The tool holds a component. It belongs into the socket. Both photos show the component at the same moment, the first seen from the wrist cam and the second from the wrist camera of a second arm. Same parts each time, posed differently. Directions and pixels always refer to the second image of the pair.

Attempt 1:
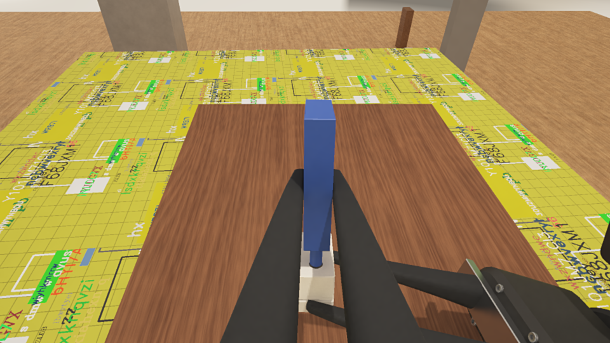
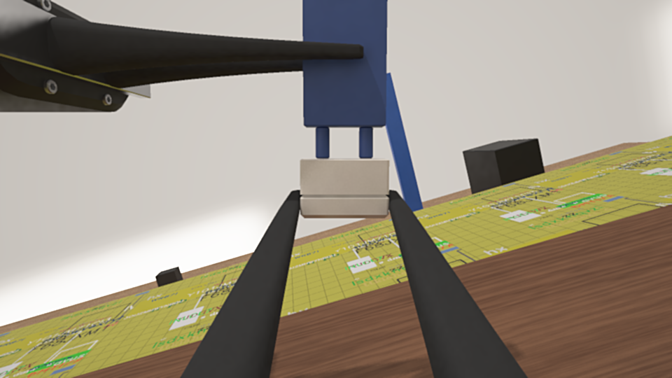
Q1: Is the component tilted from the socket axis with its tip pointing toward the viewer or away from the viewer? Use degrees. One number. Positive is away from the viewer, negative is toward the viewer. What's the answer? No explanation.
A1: 0.0
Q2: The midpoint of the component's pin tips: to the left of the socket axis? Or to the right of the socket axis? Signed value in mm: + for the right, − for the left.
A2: 0.0
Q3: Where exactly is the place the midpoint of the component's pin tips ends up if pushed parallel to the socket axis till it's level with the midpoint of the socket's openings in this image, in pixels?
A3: [344, 158]

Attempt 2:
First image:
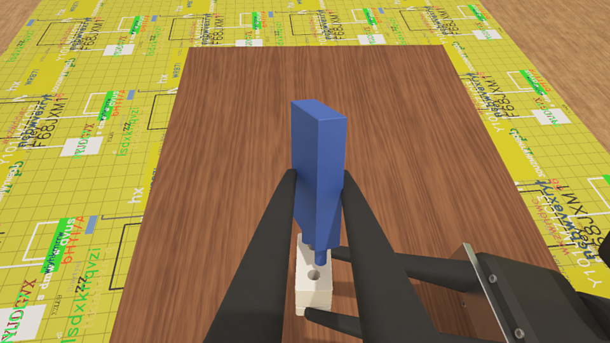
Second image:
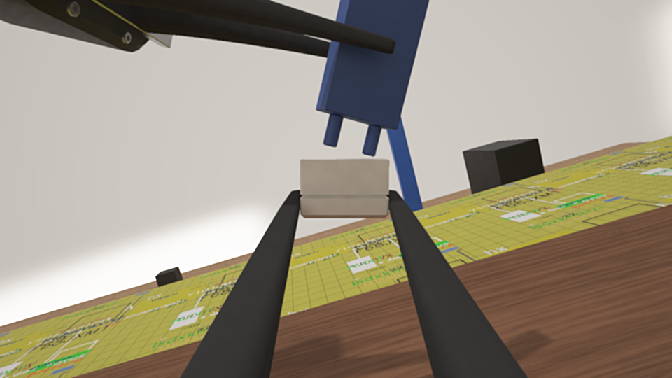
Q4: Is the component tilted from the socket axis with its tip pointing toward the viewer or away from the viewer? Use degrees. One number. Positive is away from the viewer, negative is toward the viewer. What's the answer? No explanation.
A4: -0.4
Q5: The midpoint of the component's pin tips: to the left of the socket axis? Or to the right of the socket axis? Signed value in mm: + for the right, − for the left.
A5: 2.2
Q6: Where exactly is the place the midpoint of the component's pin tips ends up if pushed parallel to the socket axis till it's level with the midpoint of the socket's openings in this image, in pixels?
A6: [349, 158]

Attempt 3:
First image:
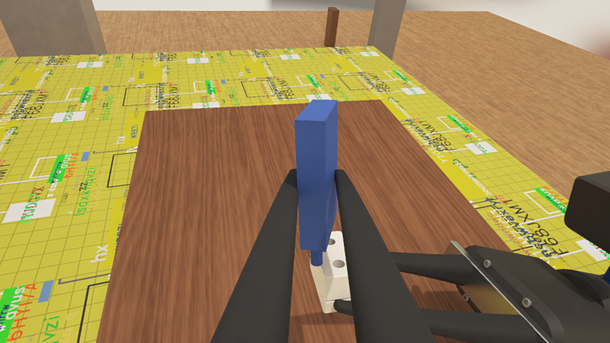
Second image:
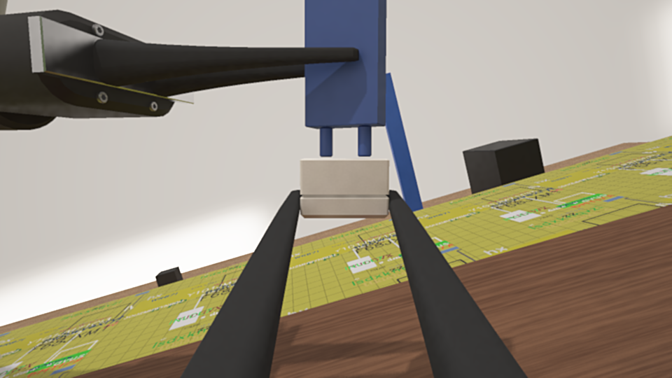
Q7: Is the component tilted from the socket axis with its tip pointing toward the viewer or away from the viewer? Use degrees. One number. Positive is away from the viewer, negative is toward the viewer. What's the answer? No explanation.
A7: -2.2
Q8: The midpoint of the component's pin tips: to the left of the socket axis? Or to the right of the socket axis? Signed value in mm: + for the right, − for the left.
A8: 0.3
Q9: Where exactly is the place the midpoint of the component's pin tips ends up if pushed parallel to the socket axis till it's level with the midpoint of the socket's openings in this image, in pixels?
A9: [344, 158]

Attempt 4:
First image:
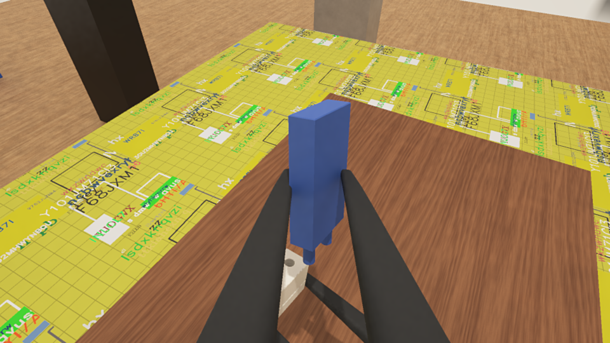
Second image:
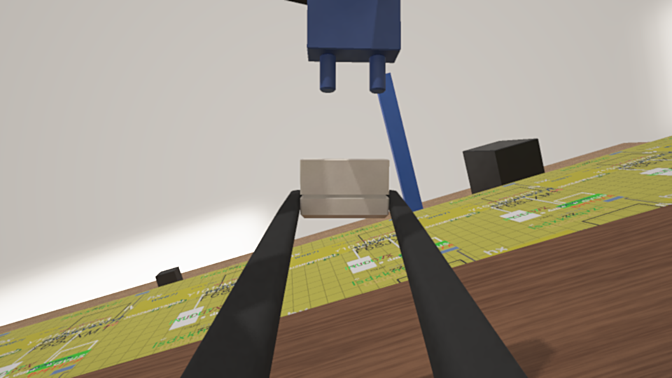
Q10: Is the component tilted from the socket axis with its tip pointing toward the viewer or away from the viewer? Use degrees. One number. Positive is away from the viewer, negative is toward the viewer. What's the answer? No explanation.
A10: -9.4
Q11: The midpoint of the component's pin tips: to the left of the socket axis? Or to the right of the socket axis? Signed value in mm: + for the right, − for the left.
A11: 3.2
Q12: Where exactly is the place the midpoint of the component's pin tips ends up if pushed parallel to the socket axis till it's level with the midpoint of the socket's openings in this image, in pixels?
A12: [352, 159]
